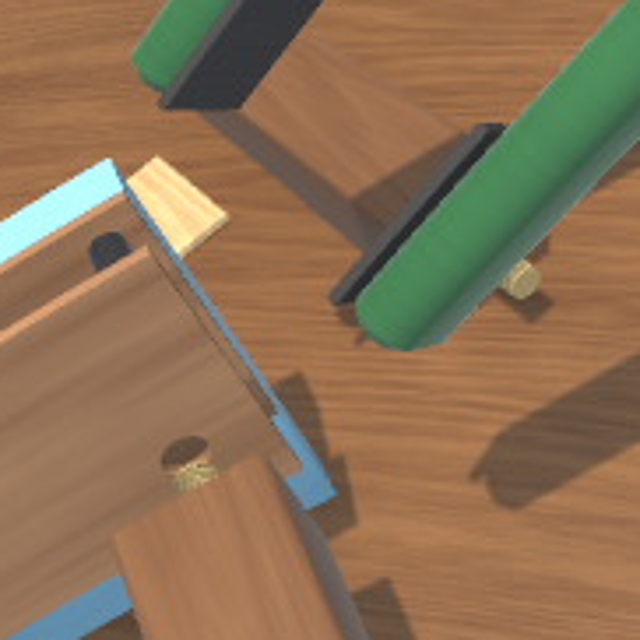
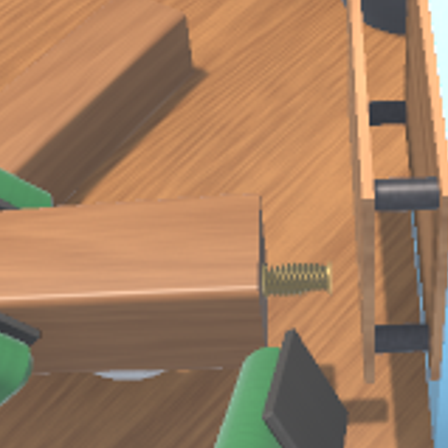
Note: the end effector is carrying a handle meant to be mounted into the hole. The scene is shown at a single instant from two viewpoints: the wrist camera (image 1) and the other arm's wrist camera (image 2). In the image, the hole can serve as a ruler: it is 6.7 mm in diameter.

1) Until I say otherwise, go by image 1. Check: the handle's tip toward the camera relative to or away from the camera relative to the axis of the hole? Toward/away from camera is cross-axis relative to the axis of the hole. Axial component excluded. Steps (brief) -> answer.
Image 1: tip at [194, 476], hole at [186, 455]
Image 2: tip at [331, 278], hole at [360, 279]
Let g be the gap along the axis, d the offset away from image 1's camera, and s the offset to the right in image 1
s ≈ 0.1 mm
In image 1 it looks 2.9 mm out along the axis: 0.75 g + 0.67 d = 2.9
In image 2 it looks 5.0 mm out along the axis: 1.0 g + 0.02 d - 0.01 s = 5.0
Solving: g = 5.0 mm, d = -1.3 mm
So: toward

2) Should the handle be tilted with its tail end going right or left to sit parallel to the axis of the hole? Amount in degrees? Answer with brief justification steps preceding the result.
Tip at [194, 476]
20 mm back along its center line: [240, 589]
If it were straight, that would be at [240, 588]
The difference has a component of 0.2 px left
At about 8.07 px/mm, that's 0.2 / 8.07 = 0.0 mm
Its tail end leans asin(0.0 / 20) = 0° that way
So: 0°
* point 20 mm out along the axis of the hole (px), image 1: [230, 564]
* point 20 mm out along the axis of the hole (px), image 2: [244, 284]
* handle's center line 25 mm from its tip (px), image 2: [185, 284]
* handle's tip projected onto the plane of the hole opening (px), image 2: [360, 276]
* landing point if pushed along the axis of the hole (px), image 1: [184, 450]
